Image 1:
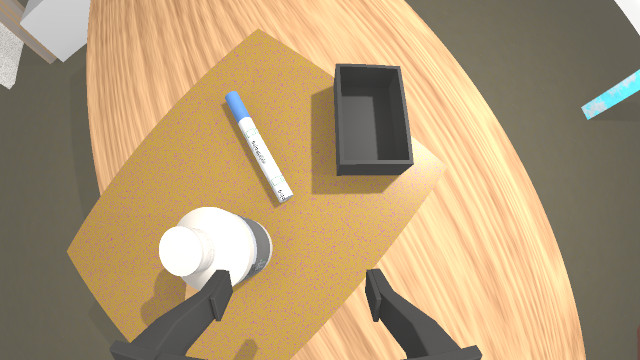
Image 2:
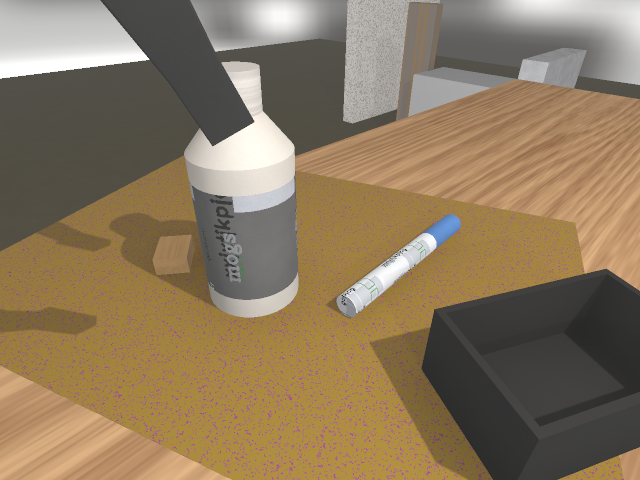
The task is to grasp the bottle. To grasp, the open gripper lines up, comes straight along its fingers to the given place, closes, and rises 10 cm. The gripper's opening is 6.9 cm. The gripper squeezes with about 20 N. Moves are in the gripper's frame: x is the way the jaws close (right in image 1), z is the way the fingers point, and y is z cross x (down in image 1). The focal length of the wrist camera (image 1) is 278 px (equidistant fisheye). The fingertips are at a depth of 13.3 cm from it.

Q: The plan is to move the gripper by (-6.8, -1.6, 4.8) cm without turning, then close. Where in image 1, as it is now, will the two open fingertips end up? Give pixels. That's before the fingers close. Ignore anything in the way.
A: (159, 219) and (250, 220)

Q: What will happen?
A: It's held firmly, and lifts cleanly.

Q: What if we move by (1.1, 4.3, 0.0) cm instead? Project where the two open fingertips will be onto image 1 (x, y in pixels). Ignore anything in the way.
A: (262, 341) and (379, 338)

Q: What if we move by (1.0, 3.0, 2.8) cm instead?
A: (264, 296) and (371, 294)

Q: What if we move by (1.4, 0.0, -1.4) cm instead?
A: (252, 299) and (400, 294)

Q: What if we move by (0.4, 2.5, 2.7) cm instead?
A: (254, 291) and (362, 289)
